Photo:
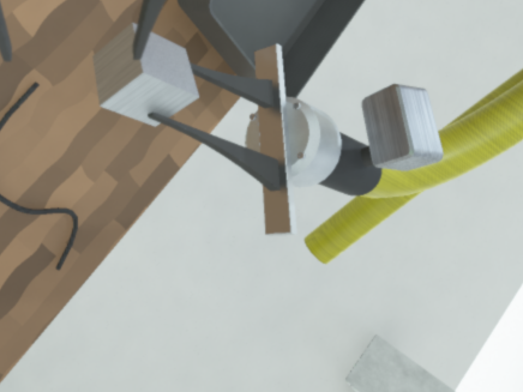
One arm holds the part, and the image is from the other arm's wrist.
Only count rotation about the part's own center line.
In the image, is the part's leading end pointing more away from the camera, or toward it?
Toward

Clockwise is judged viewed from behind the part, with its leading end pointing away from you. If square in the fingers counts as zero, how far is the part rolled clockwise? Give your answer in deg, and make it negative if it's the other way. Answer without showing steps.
17.3

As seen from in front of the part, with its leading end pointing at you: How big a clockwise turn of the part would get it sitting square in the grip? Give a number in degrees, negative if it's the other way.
17.3
